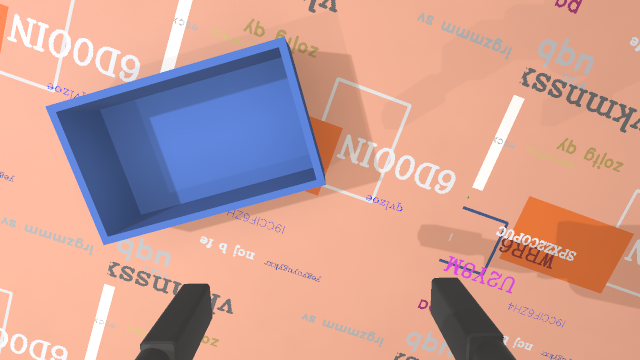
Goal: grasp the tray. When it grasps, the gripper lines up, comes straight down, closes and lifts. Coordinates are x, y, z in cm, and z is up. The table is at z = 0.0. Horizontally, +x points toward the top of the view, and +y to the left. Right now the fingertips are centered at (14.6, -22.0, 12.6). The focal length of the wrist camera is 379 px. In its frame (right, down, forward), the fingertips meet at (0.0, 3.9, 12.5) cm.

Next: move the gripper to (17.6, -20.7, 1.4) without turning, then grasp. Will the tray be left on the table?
No

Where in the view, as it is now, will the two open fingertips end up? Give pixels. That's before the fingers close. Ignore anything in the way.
(238, 159) and (358, 156)

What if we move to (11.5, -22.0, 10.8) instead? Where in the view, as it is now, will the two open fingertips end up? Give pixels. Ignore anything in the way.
(229, 350) and (411, 346)

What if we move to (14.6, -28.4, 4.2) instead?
(371, 220) and (502, 217)
